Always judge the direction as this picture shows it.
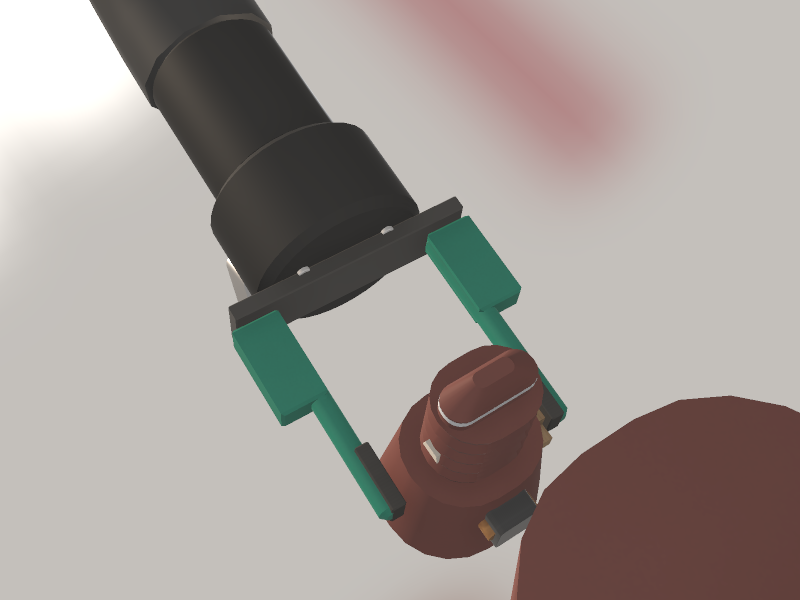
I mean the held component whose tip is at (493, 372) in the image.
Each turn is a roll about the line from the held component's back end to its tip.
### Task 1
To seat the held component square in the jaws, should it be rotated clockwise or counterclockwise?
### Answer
clockwise
